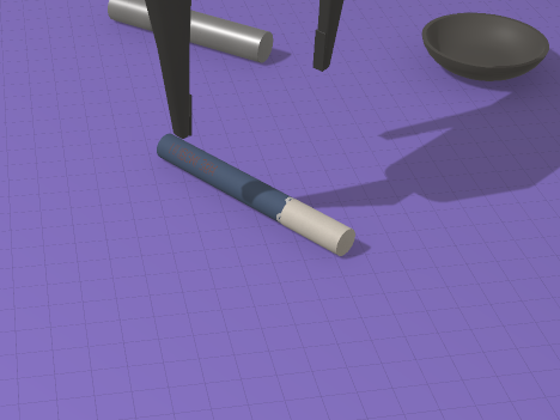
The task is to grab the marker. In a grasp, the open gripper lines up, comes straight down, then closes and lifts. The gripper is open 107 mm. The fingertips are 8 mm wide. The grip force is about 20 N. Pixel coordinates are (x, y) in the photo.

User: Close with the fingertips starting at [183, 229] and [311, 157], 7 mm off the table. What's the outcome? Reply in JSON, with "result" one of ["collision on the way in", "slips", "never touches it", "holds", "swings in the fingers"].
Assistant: {"result": "holds"}
